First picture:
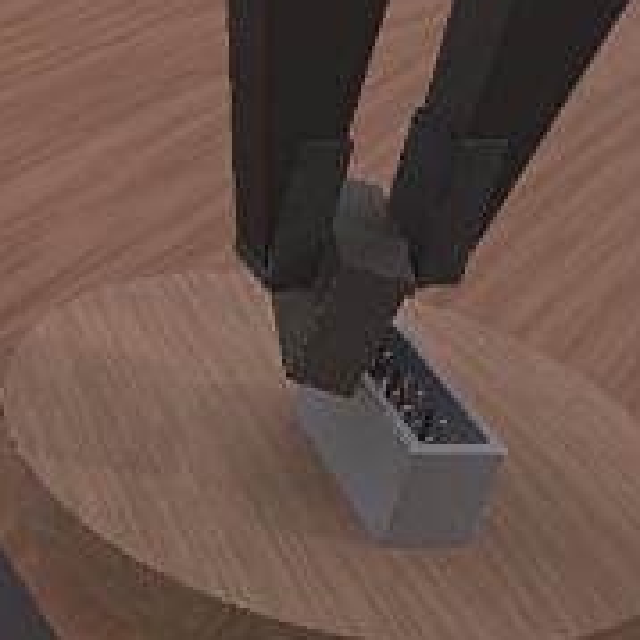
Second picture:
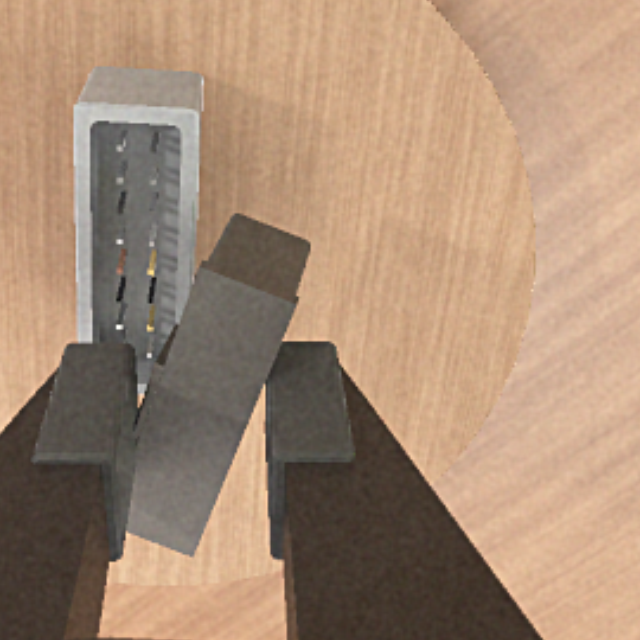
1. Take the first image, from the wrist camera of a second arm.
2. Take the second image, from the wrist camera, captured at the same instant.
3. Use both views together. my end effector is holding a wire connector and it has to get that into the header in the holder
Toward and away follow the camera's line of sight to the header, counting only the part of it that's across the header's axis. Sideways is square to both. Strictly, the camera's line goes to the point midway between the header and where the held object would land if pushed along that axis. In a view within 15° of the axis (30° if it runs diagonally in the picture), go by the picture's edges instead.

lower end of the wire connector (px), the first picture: (307, 334)
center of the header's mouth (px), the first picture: (405, 378)
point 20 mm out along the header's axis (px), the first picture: (442, 266)
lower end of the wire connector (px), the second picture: (228, 345)
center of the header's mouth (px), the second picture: (134, 262)
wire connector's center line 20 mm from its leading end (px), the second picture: (197, 419)
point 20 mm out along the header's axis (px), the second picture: (119, 334)
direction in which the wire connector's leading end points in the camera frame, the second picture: [0.17, -0.47, 0.87]
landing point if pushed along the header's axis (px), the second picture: (228, 338)
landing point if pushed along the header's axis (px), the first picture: (304, 344)
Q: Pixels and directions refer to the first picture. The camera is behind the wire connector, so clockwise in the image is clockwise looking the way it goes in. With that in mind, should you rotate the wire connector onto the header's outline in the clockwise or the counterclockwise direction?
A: Rotate it in the counterclockwise direction.
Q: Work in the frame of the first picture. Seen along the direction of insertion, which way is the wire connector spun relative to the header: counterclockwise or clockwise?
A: It's spun clockwise.
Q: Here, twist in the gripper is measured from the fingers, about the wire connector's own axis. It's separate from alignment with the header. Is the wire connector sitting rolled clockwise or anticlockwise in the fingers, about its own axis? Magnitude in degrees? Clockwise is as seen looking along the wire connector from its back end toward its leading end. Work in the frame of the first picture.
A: clockwise, 19 degrees
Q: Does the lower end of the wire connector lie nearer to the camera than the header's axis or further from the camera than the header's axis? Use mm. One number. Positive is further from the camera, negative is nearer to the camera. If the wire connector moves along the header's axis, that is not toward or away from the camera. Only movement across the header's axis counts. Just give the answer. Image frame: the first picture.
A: 3
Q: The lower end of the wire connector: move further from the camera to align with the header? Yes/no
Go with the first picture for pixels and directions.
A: no
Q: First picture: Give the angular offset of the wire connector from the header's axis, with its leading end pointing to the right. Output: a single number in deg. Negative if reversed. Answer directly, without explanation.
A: -10
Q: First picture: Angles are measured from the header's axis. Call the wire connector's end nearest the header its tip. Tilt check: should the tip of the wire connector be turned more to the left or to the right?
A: right
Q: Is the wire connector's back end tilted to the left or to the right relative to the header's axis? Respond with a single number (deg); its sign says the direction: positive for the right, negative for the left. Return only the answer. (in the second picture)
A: -10
